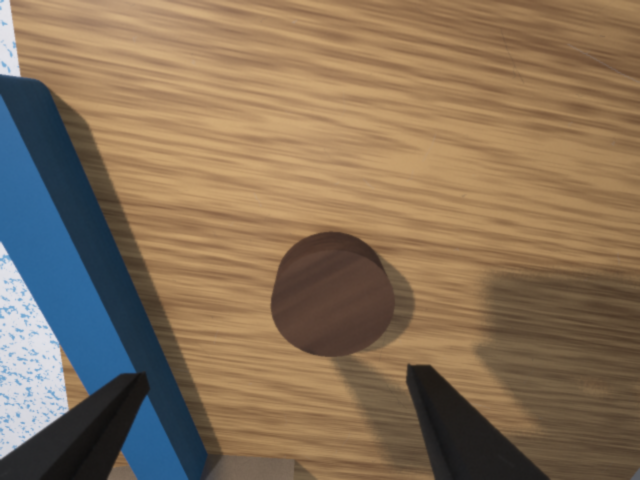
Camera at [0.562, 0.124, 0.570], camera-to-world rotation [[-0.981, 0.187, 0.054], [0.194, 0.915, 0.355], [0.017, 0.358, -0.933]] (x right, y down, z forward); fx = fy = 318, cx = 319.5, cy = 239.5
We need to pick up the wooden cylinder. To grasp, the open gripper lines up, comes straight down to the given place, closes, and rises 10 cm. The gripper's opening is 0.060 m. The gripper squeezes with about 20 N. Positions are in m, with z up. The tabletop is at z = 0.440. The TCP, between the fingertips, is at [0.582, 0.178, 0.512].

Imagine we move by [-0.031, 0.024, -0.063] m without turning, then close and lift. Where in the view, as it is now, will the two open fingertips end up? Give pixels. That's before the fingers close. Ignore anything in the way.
[305, 299] and [442, 296]

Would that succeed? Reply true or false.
false

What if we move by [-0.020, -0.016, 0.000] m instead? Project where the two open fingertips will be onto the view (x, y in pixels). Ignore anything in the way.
[207, 306] and [490, 299]
